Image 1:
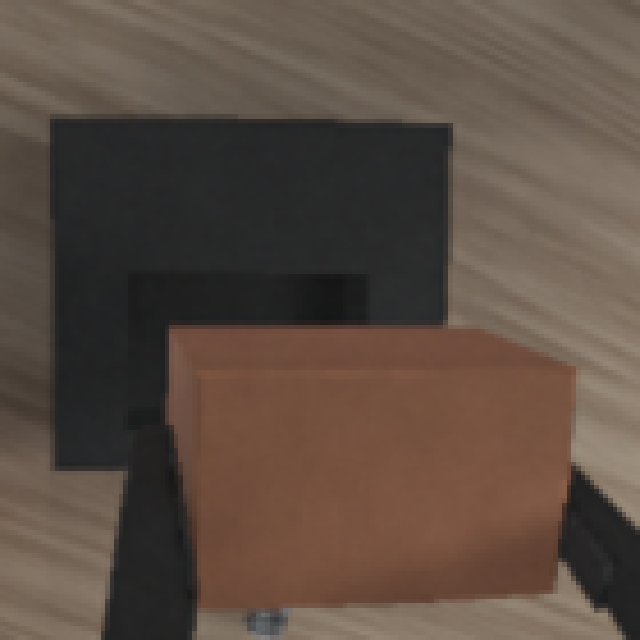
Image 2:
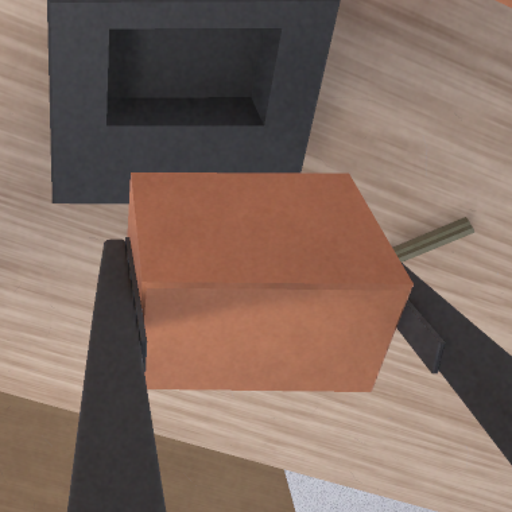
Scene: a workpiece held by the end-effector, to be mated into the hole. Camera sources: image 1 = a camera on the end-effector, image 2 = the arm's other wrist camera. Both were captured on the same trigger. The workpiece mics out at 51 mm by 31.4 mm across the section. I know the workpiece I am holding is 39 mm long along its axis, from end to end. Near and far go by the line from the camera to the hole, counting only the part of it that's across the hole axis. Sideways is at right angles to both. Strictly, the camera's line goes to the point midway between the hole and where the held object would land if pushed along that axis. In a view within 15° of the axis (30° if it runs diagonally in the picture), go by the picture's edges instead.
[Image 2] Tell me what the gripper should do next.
It's lined up and straight, so push it straight in.

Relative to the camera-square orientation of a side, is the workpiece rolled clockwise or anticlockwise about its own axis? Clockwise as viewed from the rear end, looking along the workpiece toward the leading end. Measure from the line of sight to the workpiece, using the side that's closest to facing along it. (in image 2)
Clockwise

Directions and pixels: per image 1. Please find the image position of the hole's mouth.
(248, 352)

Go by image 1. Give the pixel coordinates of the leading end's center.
(324, 423)

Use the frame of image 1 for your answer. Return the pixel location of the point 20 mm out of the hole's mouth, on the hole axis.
(262, 367)

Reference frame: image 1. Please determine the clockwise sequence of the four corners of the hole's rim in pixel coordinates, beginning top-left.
(127, 272), (368, 273), (362, 428), (126, 430)

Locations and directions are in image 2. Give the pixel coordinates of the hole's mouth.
(190, 79)

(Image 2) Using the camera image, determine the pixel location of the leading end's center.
(230, 223)

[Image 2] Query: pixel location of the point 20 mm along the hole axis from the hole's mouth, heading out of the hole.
(198, 107)

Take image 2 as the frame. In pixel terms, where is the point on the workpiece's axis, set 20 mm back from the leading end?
(246, 278)

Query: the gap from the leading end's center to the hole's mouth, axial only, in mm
78.1

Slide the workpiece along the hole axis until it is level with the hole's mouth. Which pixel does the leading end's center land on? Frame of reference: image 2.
(188, 83)

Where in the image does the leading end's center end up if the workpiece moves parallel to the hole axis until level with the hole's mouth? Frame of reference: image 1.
(251, 346)
